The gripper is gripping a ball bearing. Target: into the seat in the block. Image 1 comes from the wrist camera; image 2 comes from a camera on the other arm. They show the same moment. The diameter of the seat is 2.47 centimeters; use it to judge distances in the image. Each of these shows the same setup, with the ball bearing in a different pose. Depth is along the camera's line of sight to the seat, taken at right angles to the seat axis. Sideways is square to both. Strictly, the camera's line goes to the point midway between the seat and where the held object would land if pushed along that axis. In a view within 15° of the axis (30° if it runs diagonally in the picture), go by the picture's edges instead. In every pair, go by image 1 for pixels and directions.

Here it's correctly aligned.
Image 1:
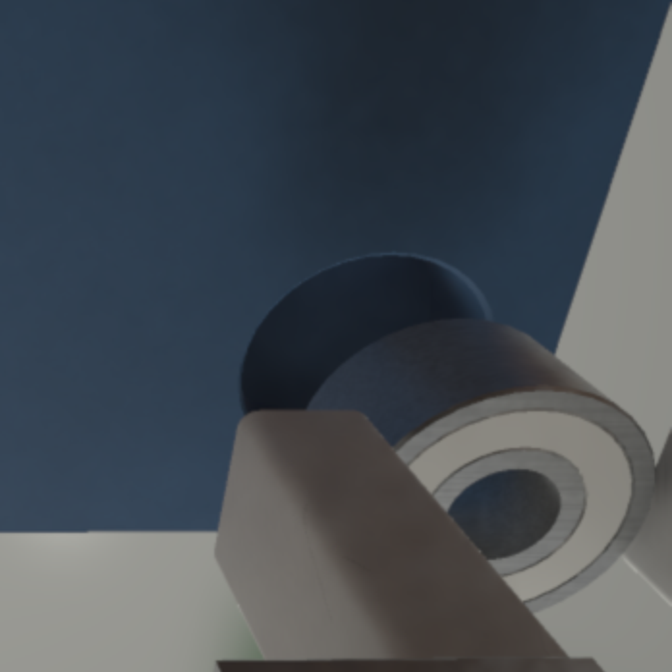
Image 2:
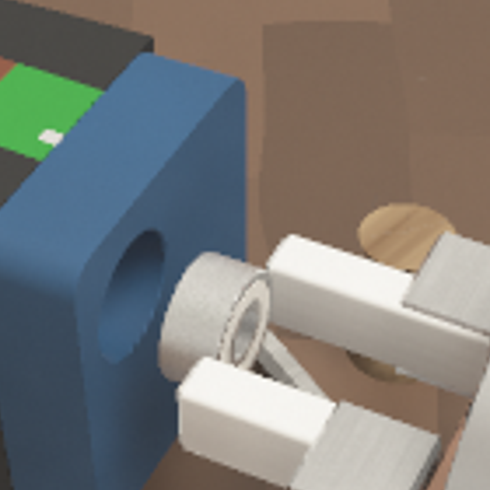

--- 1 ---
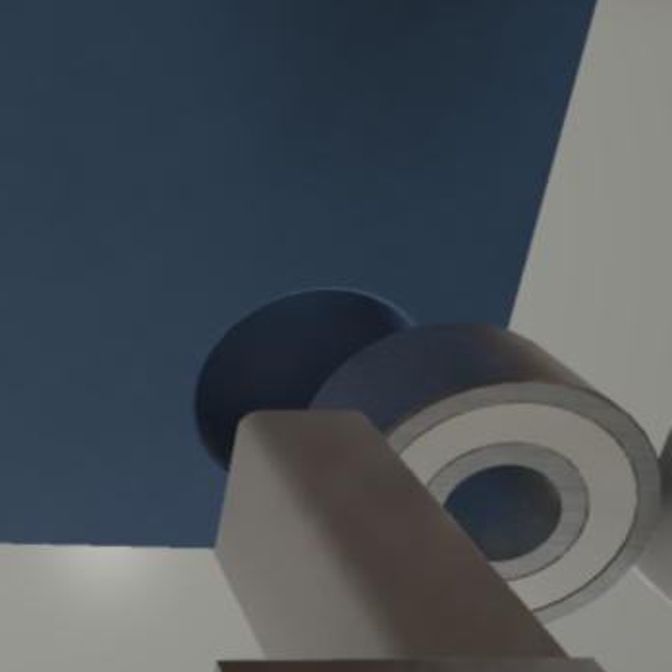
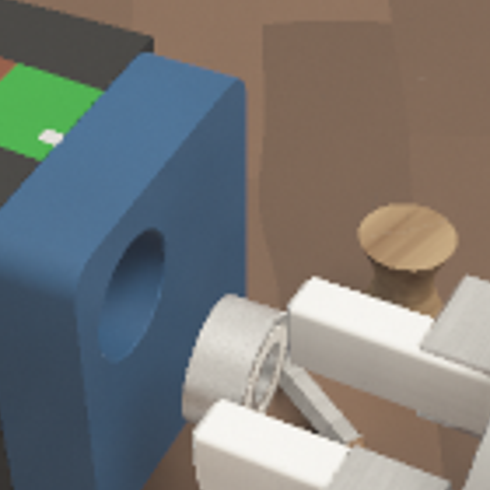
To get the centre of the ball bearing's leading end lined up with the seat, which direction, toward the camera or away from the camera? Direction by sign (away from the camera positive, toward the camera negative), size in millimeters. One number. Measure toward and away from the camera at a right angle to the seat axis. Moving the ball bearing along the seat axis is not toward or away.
1.5
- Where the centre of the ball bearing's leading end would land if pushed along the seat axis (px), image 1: [353, 352]

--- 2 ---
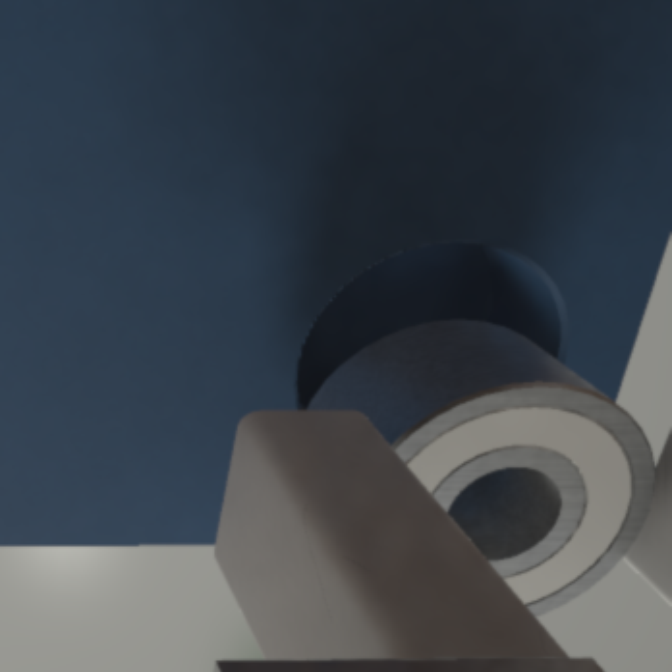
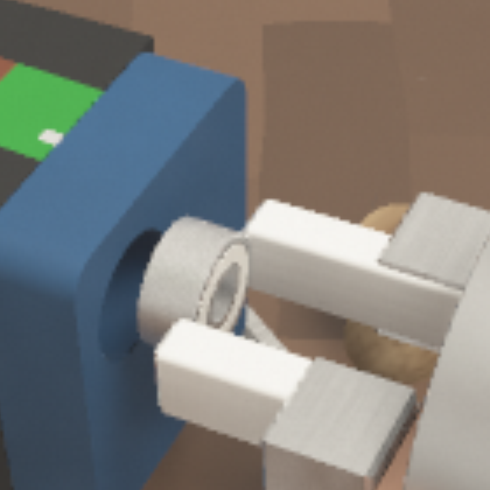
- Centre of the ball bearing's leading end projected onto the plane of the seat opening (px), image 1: [393, 403]
